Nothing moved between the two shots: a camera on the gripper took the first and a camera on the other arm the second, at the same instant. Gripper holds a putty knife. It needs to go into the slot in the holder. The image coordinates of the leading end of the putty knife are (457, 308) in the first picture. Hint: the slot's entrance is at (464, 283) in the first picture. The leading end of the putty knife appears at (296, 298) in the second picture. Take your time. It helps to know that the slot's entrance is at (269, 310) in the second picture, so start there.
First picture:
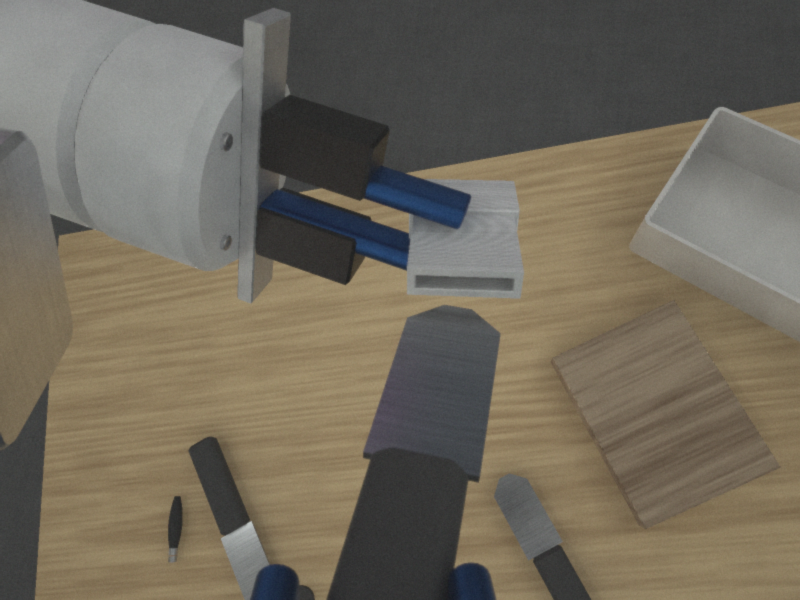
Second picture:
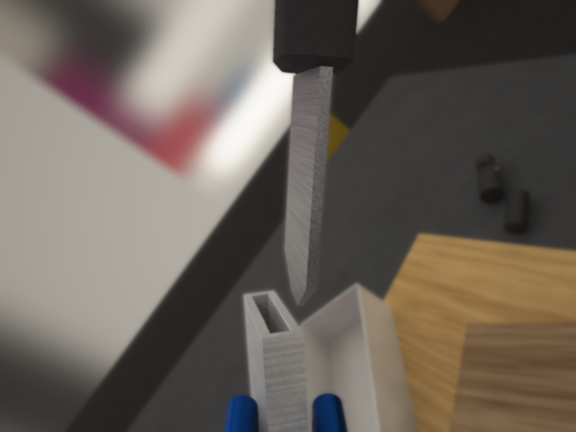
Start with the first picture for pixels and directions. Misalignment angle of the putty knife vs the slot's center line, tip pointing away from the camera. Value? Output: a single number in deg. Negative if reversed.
-4
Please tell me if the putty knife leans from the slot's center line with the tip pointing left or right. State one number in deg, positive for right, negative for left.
+9
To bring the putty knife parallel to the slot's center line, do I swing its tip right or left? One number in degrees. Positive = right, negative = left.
-9
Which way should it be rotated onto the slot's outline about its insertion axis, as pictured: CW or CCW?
CCW
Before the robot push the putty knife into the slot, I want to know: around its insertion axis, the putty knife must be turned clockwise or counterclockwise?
Counterclockwise
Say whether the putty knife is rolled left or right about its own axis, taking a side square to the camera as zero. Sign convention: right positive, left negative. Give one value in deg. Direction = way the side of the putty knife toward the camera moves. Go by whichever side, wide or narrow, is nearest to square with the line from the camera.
-5
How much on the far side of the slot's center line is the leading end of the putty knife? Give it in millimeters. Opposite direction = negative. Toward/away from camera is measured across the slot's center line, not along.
+6
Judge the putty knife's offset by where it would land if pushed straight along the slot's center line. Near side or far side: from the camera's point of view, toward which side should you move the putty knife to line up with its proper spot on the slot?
Near side
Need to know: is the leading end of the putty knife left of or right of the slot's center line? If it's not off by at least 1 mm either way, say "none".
left
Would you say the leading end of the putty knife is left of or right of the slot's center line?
left
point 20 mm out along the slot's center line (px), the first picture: (465, 331)
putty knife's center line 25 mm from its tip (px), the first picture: (441, 376)
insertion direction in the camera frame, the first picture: [0.08, -0.59, 0.80]
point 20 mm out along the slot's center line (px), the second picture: (263, 226)
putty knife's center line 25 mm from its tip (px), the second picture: (303, 194)
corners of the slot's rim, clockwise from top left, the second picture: (252, 295), (267, 293), (290, 330), (270, 332)
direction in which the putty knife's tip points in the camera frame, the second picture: [-0.05, 0.97, 0.25]
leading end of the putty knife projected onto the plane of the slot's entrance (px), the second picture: (297, 308)
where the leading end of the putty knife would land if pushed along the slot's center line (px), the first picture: (457, 303)
